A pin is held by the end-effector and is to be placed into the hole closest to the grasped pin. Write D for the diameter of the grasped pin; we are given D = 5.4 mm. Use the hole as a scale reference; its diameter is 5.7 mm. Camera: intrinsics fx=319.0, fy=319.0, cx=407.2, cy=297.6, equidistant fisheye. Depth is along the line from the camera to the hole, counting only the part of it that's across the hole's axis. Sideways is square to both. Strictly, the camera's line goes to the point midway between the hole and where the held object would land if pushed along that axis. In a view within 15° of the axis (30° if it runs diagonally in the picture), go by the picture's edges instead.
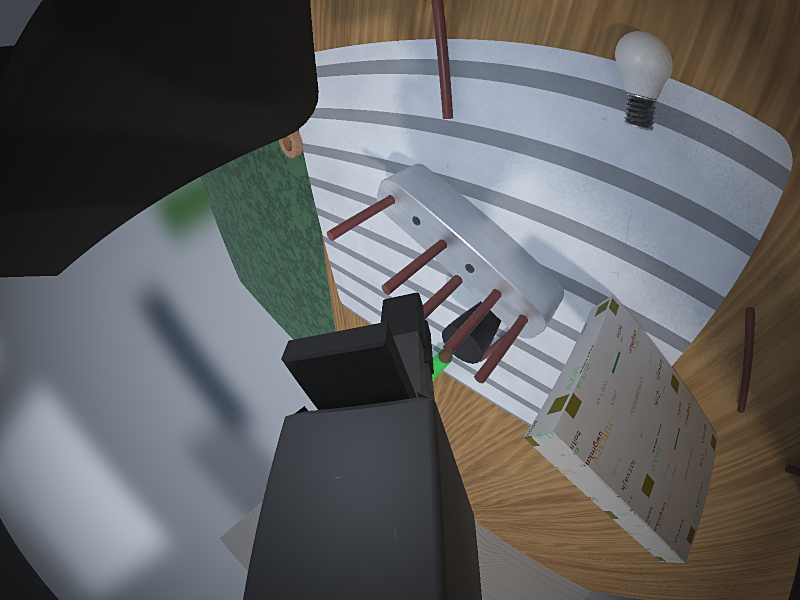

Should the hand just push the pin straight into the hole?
Yes. It's lined up and straight, so push it straight in.
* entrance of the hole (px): [469, 268]
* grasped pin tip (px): [458, 279]
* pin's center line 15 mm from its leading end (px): [440, 296]
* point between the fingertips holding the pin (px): [407, 317]
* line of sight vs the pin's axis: 50°
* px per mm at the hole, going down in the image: 1.9
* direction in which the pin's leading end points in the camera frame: [0.65, -0.57, 0.51]
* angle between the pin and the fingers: 42°
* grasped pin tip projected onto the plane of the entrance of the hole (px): [469, 268]
